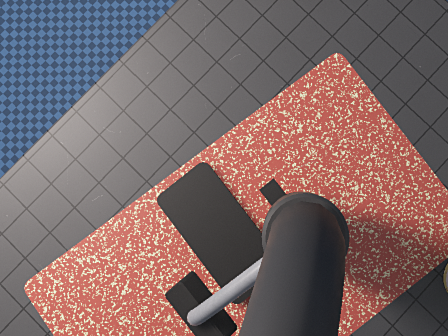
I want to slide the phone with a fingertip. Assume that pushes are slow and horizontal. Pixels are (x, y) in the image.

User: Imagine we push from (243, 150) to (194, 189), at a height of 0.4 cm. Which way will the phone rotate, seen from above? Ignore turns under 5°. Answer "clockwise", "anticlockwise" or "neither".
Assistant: anticlockwise
